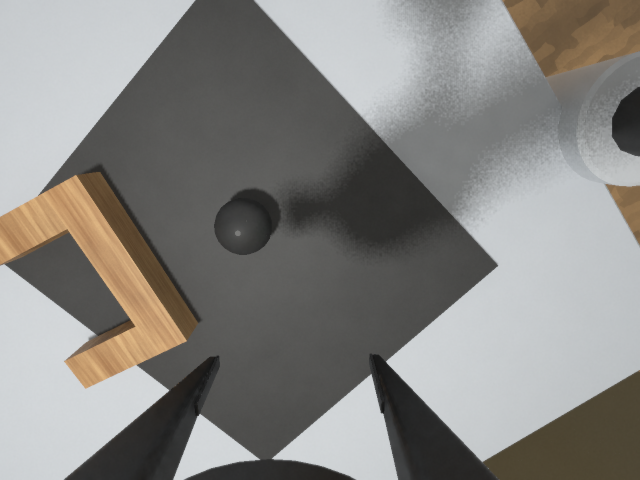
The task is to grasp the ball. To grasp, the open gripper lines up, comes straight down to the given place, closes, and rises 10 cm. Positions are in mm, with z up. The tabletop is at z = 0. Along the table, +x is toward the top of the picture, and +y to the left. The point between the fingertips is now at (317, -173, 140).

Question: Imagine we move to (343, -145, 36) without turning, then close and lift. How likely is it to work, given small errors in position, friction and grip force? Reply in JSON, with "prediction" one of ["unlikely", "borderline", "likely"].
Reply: {"prediction": "unlikely"}
